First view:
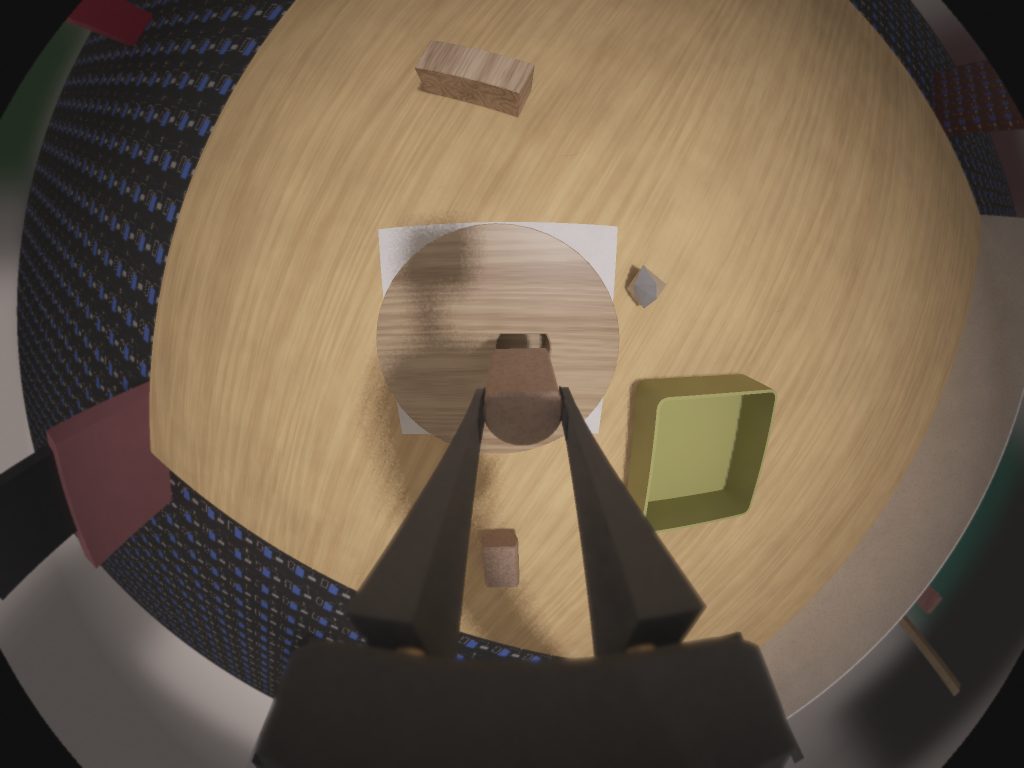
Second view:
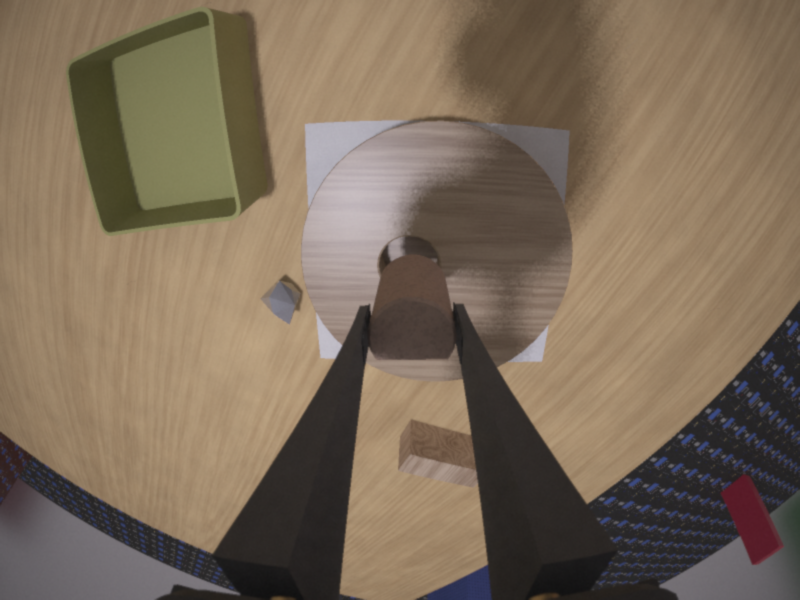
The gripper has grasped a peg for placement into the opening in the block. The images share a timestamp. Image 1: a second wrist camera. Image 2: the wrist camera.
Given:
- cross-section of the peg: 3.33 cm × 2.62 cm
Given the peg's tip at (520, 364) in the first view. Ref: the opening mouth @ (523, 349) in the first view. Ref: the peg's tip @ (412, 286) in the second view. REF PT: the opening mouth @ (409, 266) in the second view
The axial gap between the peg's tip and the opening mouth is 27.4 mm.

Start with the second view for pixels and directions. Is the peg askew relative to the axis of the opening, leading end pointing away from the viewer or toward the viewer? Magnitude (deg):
0 degrees
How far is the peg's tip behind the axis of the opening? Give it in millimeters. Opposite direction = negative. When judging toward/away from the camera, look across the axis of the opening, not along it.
1.2
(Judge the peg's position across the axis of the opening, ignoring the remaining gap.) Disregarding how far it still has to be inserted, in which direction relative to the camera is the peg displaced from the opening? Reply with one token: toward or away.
away
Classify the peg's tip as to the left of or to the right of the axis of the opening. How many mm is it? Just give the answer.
Right, 2.4 mm
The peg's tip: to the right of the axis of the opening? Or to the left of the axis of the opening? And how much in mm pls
Right, 2.4 mm
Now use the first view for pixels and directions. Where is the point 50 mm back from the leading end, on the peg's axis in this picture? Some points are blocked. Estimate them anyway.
(522, 408)
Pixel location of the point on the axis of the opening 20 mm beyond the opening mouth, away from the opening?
(524, 361)
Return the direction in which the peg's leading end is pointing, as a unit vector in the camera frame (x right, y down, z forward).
[0.00, -0.42, 0.91]
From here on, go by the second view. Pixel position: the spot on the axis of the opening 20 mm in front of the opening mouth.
(408, 278)
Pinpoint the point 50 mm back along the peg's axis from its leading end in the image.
(411, 333)
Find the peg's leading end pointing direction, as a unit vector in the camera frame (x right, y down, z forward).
[0.03, -0.39, 0.92]
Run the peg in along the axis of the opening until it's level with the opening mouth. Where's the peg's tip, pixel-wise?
(413, 268)
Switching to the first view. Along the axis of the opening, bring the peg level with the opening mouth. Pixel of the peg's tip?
(519, 347)
